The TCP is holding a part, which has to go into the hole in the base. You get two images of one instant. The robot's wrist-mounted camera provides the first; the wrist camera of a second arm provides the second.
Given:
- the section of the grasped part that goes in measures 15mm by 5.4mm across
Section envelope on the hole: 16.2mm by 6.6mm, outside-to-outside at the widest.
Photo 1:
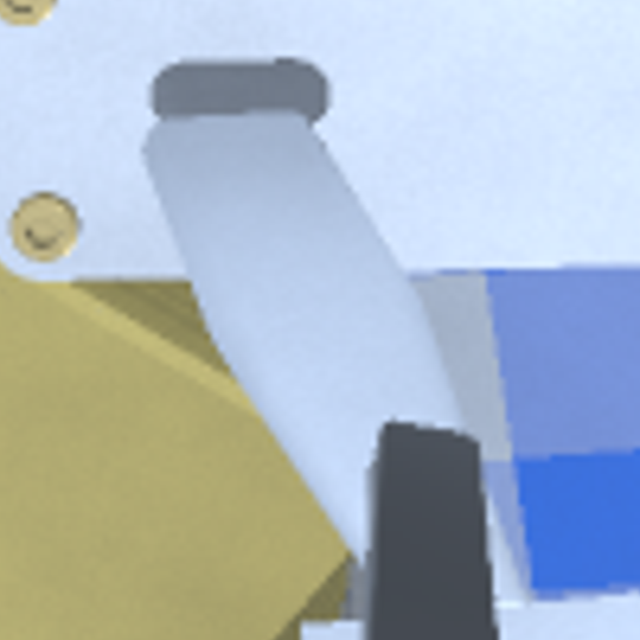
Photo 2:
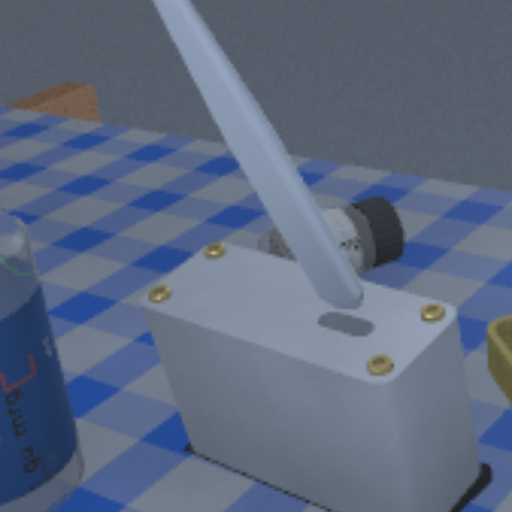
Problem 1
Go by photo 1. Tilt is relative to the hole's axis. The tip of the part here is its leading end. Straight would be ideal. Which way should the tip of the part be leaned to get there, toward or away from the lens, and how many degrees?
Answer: Toward the lens, 12°

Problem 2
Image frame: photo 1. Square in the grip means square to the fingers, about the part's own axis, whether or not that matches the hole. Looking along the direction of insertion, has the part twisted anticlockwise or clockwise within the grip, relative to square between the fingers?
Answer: anticlockwise

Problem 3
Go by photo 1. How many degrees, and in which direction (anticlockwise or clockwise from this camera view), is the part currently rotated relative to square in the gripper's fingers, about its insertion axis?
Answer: 9°, anticlockwise

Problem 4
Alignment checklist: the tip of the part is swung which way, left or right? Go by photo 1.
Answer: left

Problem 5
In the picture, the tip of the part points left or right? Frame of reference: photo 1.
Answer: left

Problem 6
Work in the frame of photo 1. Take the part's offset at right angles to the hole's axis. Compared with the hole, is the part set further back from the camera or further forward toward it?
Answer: Further back

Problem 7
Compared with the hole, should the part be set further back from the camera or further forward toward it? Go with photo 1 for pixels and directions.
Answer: Further forward

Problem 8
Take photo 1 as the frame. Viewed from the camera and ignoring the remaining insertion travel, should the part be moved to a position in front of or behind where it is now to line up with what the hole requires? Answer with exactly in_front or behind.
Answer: in_front
